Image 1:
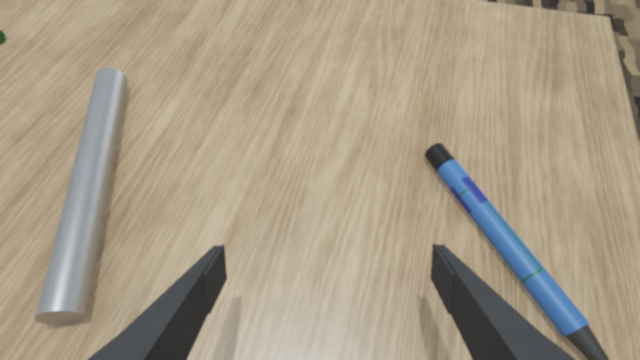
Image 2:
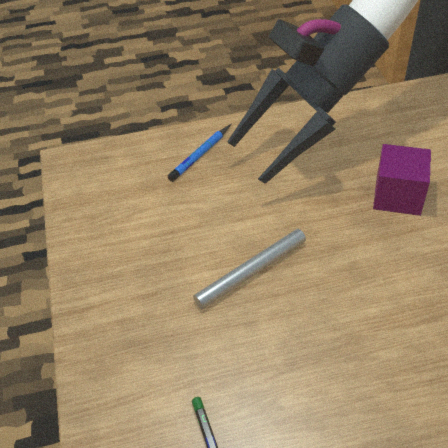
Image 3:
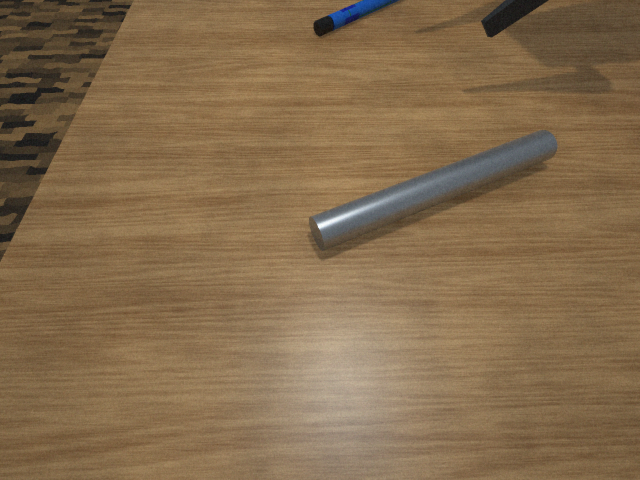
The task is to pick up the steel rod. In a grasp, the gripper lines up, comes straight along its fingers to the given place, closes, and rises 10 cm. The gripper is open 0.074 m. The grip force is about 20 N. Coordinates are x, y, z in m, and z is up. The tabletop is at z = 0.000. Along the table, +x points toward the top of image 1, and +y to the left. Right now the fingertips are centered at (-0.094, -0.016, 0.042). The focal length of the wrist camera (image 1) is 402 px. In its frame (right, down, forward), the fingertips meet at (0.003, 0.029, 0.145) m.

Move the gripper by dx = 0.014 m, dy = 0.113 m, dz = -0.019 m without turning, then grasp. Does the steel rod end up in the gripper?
No.

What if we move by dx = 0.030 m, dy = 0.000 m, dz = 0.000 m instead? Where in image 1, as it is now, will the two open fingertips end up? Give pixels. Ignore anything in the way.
(235, 193) and (419, 192)

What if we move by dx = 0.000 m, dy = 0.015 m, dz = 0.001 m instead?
(184, 261) and (389, 260)

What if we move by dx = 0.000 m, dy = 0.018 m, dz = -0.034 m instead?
(202, 294) and (373, 294)

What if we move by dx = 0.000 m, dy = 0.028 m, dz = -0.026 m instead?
(172, 289) and (351, 288)

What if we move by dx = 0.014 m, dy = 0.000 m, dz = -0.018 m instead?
(239, 247) and (416, 246)

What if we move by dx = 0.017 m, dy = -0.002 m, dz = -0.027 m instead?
(249, 252) and (417, 251)

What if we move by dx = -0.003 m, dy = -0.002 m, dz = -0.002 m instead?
(230, 270) and (436, 270)

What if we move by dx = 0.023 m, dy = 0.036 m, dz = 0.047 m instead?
(83, 129) and (329, 126)
